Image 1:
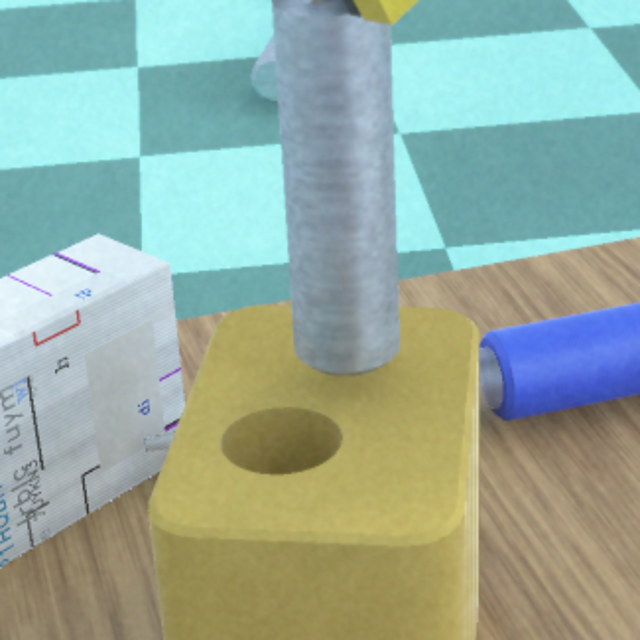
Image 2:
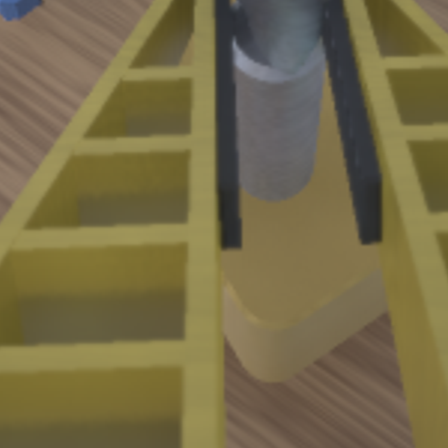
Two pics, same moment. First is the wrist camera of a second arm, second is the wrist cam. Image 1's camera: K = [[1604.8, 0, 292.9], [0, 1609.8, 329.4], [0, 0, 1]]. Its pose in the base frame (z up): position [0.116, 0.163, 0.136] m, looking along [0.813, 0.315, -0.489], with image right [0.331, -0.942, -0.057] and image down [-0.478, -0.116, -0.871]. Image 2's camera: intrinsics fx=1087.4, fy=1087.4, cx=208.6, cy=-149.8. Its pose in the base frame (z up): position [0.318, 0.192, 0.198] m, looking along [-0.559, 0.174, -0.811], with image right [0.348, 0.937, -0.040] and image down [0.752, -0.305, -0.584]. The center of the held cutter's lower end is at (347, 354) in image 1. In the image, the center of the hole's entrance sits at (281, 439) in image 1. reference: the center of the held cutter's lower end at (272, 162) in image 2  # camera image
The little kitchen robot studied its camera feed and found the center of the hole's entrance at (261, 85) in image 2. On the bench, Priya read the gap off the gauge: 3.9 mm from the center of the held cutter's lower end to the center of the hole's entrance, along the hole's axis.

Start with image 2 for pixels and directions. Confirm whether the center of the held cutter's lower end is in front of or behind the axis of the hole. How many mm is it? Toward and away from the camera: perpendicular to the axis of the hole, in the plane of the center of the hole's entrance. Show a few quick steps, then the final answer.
Image 2: lower end at (272, 162), hole at (261, 85)
Image 1: lower end at (347, 354), hole at (281, 439)
Let g be the gap along the axis, d the offset away from image 2's camera, and s the offset to the right in image 2
s ≈ 1.8 mm
In image 2 it looks -10.9 mm out along the axis: 0.4 g + 0.92 d - 0.01 s = -10.9
In image 1 it looks 9.2 mm out along the axis: 0.84 g - 0.39 d + 0.38 s = 9.2
Solving: g = 3.9 mm, d = -13.5 mm
=> 13.5 mm in front
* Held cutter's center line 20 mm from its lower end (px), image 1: (340, 195)
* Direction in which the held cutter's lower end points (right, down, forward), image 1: [0.06, 0.87, 0.49]
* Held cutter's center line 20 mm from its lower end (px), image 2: (273, 108)
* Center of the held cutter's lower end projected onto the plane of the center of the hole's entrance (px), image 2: (272, 171)
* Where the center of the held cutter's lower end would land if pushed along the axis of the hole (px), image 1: (348, 383)
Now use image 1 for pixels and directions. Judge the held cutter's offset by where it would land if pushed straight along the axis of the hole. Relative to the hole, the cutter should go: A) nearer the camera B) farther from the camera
A
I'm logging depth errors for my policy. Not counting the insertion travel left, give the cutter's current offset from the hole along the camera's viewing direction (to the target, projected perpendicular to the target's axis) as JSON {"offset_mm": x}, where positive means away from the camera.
{"offset_mm": 11.1}
